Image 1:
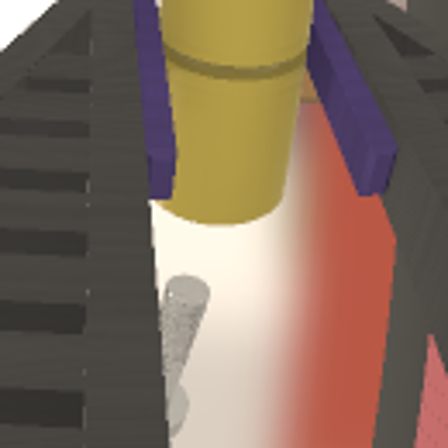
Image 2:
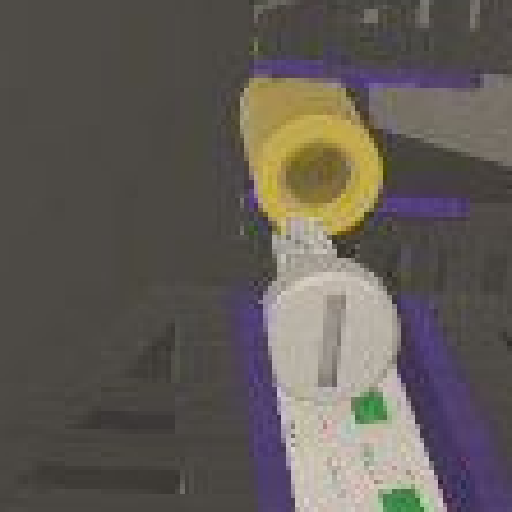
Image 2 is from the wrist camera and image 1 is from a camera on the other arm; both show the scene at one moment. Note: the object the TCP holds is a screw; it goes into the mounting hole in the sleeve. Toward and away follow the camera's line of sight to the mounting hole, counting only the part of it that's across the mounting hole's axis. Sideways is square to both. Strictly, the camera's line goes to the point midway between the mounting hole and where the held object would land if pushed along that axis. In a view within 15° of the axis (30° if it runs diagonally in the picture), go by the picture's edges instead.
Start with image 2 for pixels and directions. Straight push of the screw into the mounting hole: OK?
No. Tilt the screw's rear end 7 degrees away from the camera, pivoting on its tip. Move the screw 3.4 mm right and 1.8 mm away from the camera. Then guide it straight in.
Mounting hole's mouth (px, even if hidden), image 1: x=214, y=186
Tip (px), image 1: x=188, y=288
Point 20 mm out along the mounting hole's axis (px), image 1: x=192, y=334
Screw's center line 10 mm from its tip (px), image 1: x=168, y=348
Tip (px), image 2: x=300, y=240
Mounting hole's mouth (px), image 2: x=319, y=179
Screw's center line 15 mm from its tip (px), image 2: x=317, y=298
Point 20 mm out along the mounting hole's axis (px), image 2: x=349, y=262
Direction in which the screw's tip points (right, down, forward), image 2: [0.08, -0.15, 0.98]
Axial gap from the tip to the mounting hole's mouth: 16.6 mm
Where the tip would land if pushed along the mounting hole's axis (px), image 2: x=281, y=173
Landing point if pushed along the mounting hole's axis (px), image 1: x=205, y=164
